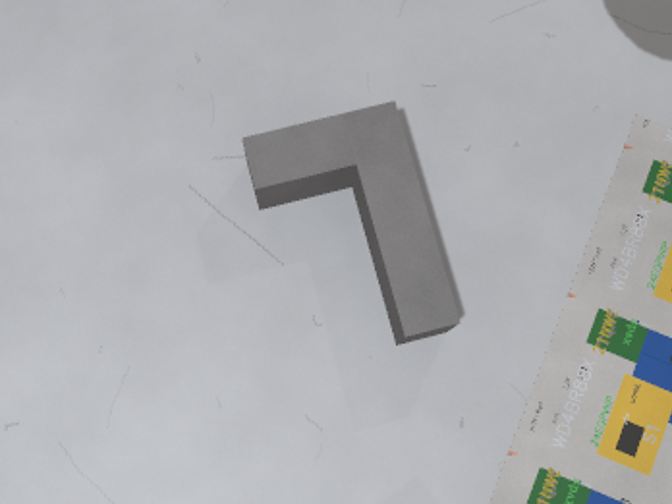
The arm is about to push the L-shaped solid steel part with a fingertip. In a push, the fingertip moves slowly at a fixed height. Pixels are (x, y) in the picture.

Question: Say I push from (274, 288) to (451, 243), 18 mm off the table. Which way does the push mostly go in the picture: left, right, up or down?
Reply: right

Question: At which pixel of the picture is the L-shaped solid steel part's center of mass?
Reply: (365, 206)

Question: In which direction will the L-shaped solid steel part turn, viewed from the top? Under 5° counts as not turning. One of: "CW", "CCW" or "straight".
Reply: CCW
